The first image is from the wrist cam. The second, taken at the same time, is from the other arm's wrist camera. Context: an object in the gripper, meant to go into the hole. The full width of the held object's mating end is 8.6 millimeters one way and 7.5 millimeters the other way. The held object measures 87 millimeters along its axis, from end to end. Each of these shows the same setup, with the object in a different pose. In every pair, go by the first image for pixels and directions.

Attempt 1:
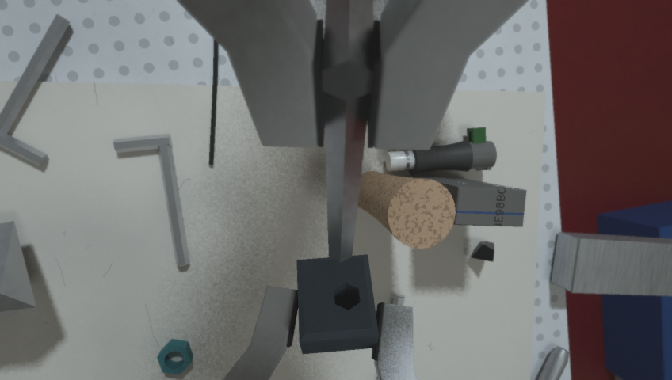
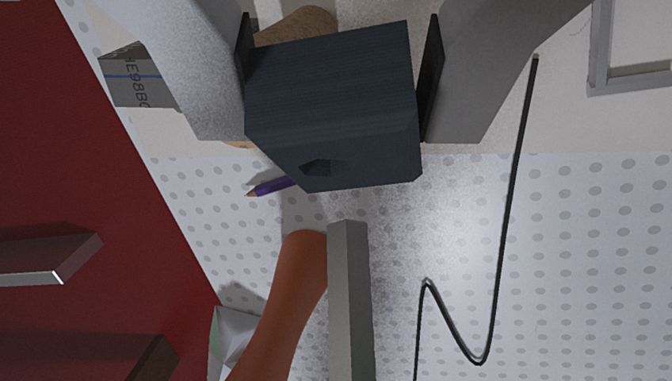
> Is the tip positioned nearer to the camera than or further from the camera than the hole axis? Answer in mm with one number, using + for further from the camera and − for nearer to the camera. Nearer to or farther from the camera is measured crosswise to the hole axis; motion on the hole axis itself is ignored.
12.5

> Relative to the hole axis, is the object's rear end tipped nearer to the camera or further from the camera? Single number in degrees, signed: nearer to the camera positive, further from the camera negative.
6

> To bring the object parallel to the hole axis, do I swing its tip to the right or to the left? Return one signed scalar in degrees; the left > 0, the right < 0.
-1

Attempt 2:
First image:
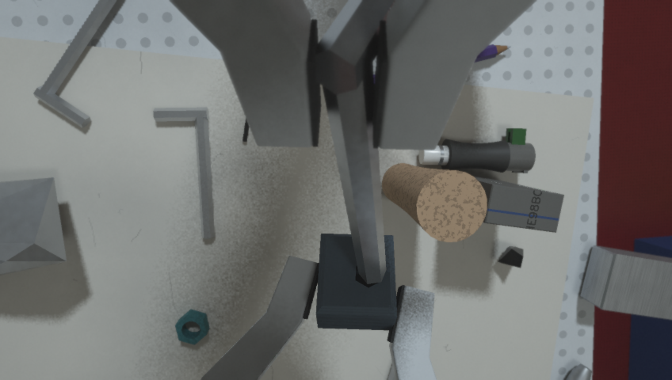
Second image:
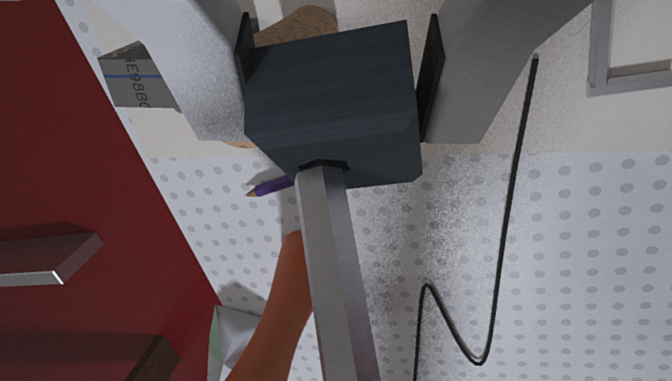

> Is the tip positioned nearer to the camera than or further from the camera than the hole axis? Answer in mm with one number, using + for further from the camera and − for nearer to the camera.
0.4

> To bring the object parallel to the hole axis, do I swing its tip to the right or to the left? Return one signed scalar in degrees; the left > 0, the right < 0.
7
